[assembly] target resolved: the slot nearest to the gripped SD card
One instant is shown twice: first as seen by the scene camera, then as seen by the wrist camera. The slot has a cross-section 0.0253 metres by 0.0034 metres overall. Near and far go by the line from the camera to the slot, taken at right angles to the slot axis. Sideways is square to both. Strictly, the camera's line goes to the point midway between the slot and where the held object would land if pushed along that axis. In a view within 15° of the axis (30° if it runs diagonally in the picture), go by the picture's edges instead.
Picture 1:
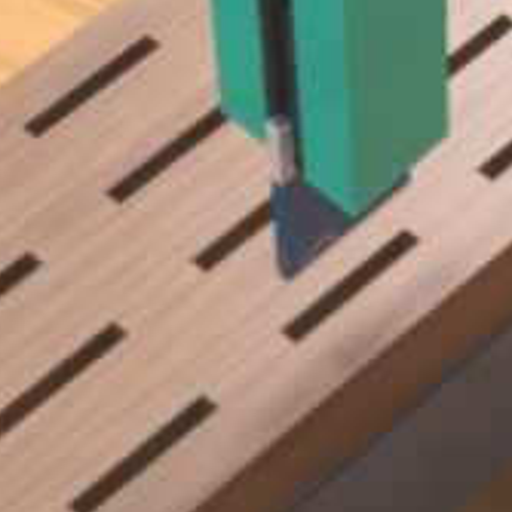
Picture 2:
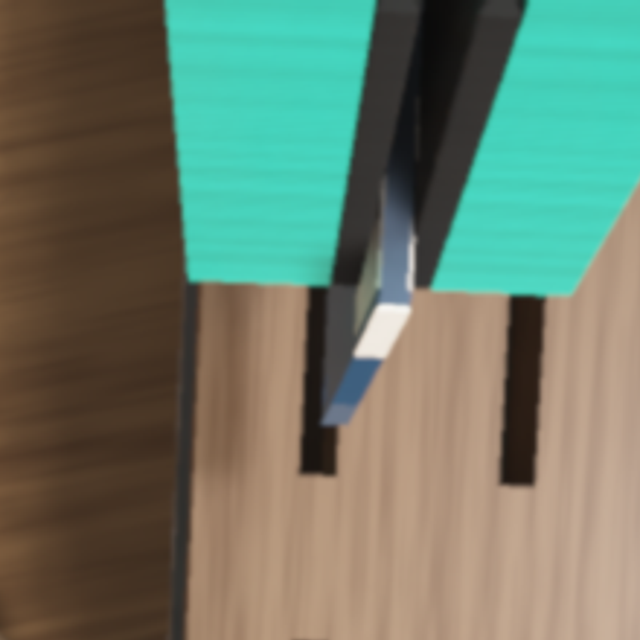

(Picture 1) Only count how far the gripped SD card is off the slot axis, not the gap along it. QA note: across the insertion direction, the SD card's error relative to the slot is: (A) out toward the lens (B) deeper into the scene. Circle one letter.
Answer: A
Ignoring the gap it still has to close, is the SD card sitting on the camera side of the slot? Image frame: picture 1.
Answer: Yes
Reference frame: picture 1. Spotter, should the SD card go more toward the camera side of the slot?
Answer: No
